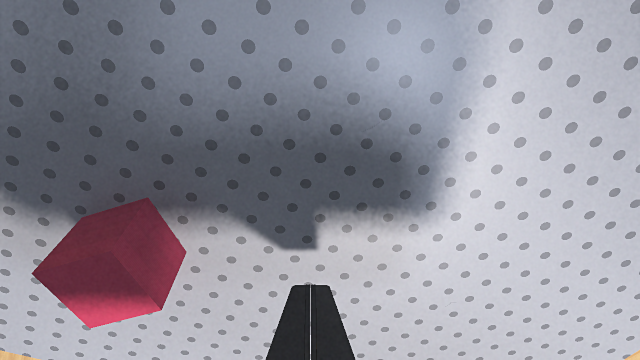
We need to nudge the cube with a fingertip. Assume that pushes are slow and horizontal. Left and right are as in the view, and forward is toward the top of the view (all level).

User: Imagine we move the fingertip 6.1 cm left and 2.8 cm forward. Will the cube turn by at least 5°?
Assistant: Yes

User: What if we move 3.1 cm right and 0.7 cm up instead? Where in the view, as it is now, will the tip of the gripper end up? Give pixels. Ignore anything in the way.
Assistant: (408, 307)
